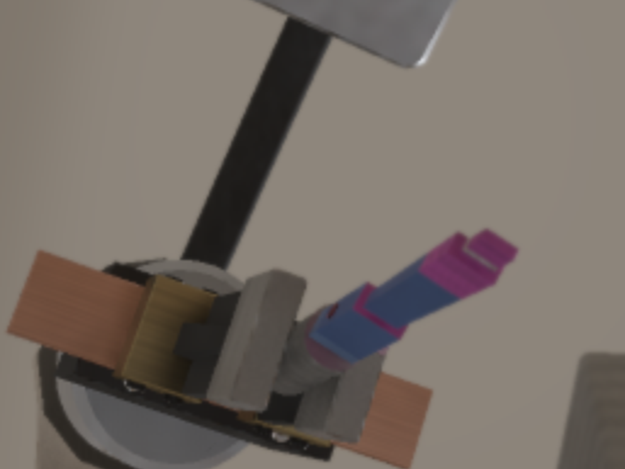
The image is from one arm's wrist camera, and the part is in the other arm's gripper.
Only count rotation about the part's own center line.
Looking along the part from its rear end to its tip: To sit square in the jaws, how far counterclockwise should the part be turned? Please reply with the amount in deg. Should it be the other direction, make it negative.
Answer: -13
